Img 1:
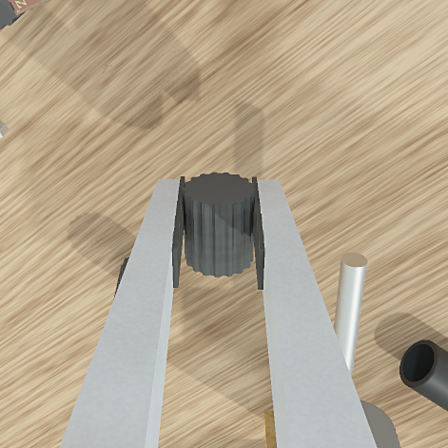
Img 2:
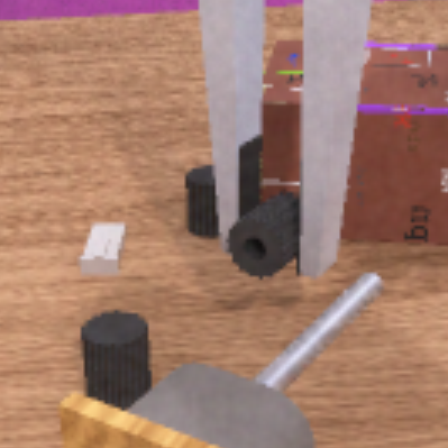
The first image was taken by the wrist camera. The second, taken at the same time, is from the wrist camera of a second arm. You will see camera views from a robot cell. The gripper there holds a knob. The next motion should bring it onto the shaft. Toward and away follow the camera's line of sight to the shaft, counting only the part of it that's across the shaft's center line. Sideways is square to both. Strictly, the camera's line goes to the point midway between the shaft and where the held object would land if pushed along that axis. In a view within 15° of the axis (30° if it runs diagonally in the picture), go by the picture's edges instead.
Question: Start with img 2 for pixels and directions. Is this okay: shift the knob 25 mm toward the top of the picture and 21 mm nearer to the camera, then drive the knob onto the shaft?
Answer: Not yet. That move goes the wrong way. Move the knob 25 mm toward the bottom of the picture and 21 mm nearer to the camera. Then slide it straight on.
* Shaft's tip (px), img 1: (354, 259)
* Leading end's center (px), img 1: (219, 257)
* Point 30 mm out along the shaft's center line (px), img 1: (367, 148)
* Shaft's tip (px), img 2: (371, 283)
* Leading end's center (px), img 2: (254, 248)
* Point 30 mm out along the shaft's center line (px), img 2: (420, 235)
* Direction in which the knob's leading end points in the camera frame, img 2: [-0.53, 0.36, -0.77]
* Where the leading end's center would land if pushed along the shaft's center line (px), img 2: (253, 249)
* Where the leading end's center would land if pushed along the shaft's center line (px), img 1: (219, 259)
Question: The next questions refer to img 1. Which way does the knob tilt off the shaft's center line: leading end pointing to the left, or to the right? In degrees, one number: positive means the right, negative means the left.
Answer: 1
